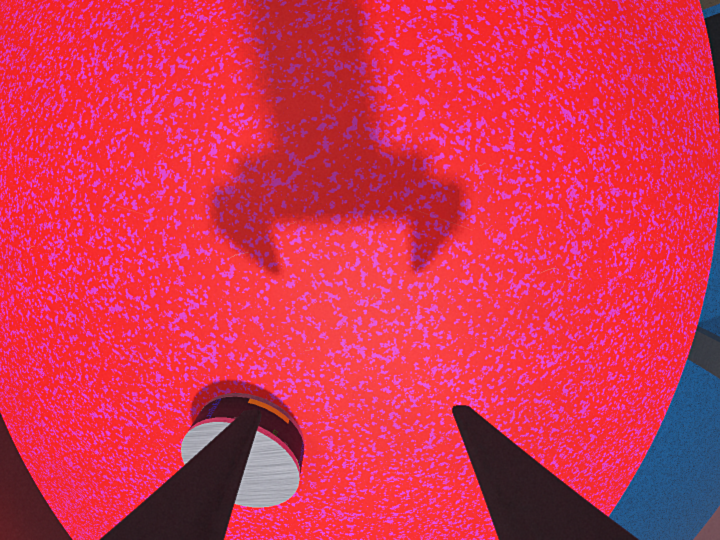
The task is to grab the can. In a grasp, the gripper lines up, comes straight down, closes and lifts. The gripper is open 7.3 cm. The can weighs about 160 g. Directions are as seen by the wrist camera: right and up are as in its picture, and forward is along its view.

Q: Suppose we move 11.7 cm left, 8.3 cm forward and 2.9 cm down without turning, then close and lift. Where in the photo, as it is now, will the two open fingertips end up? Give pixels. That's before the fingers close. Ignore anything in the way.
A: (142, 387) and (234, 396)

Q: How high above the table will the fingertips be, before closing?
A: 1.6 cm

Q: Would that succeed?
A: No

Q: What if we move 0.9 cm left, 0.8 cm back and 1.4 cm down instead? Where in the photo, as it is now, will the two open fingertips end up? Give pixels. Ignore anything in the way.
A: (235, 451) and (429, 451)

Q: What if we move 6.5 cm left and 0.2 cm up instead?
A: (123, 391) and (280, 406)
